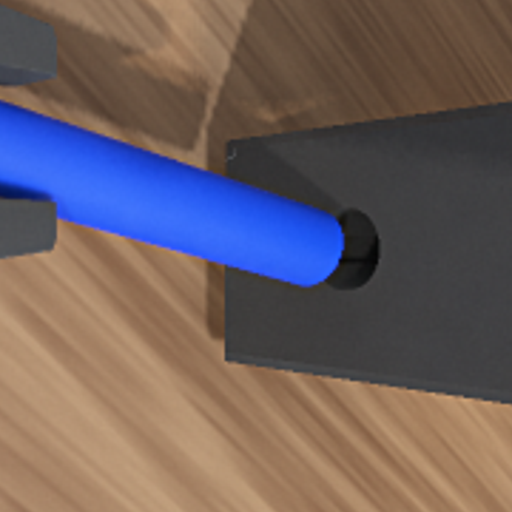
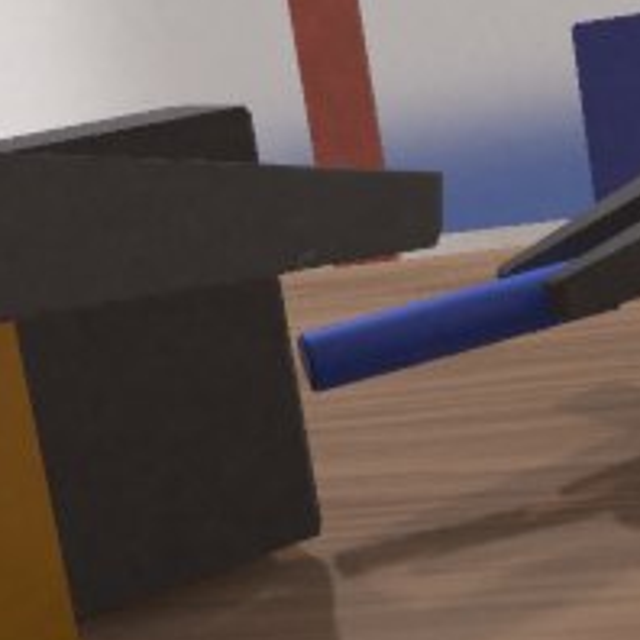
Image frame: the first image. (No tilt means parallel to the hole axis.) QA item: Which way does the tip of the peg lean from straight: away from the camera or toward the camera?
The tip leans 3° away from the camera.
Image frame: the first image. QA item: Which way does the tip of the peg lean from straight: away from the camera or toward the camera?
The tip leans 3° away from the camera.
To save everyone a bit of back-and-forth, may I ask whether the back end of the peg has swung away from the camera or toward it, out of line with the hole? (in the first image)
Toward
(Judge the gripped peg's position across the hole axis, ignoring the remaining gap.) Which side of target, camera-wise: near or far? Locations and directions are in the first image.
Near.
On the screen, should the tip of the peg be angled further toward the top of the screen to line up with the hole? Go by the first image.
Yes
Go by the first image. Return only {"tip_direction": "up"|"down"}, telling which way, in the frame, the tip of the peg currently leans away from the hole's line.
{"tip_direction": "down"}
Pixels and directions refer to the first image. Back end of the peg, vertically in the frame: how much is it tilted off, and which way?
12°, up
